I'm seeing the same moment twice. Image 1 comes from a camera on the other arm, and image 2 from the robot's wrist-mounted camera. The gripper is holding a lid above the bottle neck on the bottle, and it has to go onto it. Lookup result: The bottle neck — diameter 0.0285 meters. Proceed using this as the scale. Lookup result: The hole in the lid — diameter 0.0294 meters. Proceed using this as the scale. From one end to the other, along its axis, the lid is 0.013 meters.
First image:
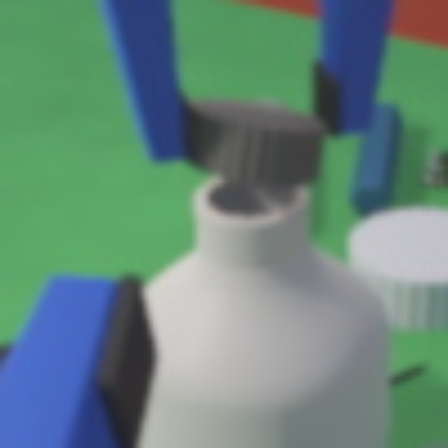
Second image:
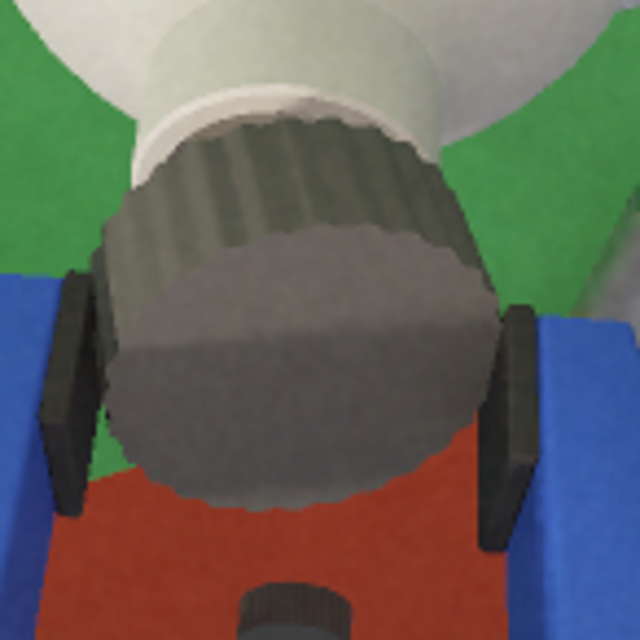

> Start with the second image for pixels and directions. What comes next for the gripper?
Tilt the lid's rear end 14° left and 10° away from the camera, pivoting on its leading end. Then push it straight on.
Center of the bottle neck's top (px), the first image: [251, 195]
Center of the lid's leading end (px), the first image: [250, 168]
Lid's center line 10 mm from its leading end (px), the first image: [256, 127]
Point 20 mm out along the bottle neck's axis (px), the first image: [247, 121]
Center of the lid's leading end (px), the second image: [278, 273]
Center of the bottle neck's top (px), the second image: [283, 201]
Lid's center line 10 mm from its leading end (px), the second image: [299, 353]
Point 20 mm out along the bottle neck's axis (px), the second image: [267, 384]
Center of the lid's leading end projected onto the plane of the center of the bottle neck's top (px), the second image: [284, 205]
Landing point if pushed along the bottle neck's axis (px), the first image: [252, 196]
